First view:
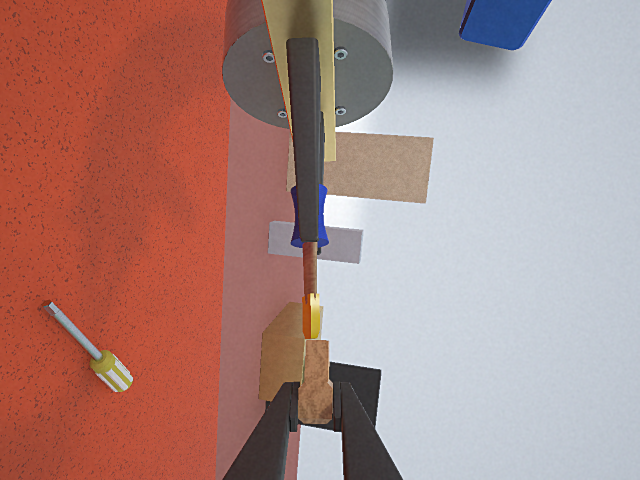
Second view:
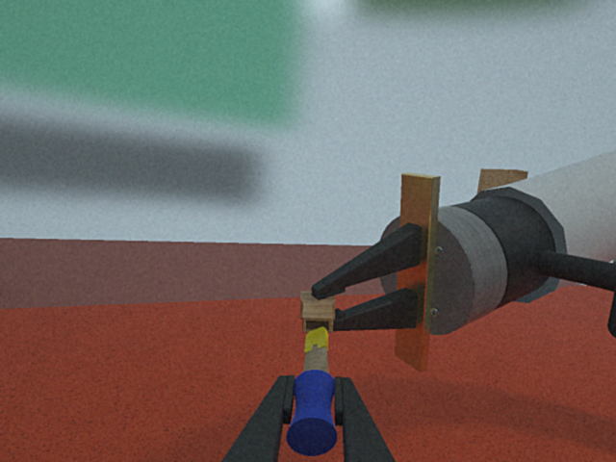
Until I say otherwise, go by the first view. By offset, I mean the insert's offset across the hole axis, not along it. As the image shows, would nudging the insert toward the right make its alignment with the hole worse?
No

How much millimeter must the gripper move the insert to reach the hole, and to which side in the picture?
2.3 mm to the right

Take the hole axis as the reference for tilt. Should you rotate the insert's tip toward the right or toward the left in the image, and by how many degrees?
Toward the left, 3°

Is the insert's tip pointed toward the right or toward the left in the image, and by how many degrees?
Toward the right, 3°

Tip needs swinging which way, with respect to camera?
Away from the camera.

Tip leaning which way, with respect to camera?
Toward the camera.
